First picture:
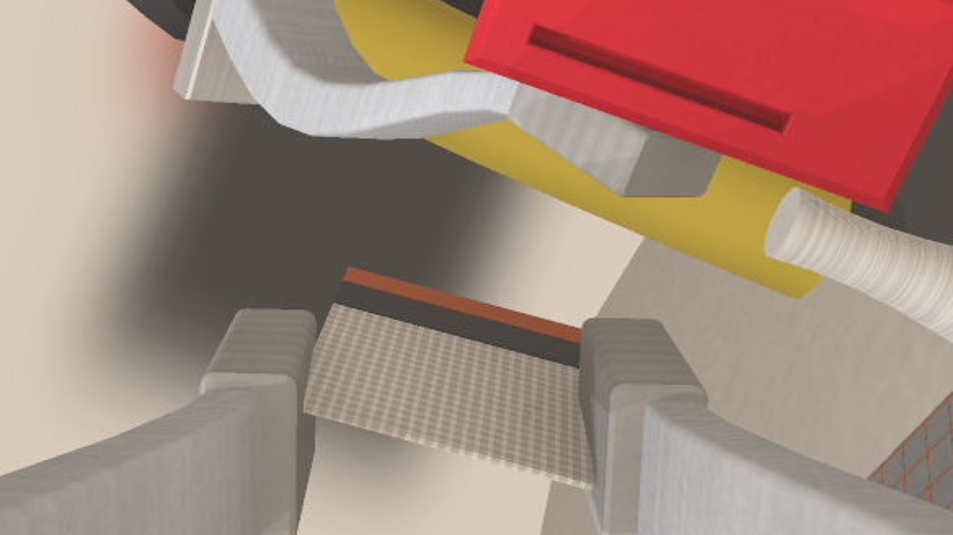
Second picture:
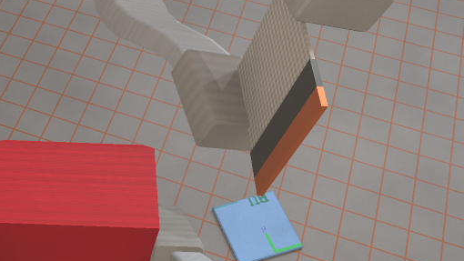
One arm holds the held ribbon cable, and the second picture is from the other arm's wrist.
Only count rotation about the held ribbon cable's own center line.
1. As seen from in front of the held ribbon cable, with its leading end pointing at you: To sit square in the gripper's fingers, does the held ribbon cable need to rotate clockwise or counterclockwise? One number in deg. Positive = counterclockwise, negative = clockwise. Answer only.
-12.1
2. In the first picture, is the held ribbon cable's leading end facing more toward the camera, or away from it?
away
